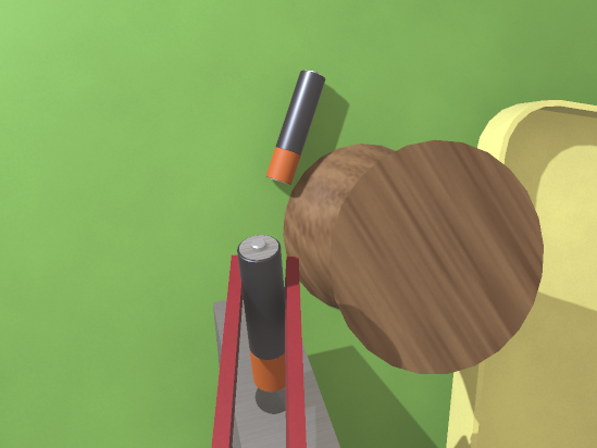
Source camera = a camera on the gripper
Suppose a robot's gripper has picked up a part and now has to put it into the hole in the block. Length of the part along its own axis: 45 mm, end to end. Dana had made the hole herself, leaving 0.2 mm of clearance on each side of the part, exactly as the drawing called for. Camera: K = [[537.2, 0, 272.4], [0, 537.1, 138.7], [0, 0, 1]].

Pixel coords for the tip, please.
(272, 376)

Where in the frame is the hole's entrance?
(274, 396)

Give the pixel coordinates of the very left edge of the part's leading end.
(253, 377)

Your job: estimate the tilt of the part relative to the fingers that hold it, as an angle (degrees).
96.9°

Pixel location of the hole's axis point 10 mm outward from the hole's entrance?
(273, 373)

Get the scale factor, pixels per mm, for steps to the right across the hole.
3.5

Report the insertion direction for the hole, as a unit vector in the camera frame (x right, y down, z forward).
[0.02, 0.87, 0.49]

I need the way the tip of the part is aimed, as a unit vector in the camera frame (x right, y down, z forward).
[0.07, 0.90, 0.44]

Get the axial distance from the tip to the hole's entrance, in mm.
9.7 mm

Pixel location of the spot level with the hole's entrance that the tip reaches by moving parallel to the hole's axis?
(272, 398)

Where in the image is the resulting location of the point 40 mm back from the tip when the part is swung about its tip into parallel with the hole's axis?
(269, 267)

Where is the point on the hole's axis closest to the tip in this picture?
(273, 373)

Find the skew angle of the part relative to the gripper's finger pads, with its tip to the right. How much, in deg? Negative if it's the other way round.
5.9

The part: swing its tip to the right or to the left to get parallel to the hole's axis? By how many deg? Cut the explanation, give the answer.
left, 3.0°

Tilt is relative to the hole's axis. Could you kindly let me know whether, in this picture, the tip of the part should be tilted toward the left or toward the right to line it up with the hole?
The tip should be tilted toward the left.

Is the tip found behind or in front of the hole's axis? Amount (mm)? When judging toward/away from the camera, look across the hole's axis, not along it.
in front, 0.8 mm

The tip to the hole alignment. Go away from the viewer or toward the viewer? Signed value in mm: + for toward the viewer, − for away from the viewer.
-0.8

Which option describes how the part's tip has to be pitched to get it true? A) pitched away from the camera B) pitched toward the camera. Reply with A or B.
A

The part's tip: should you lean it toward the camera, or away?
away
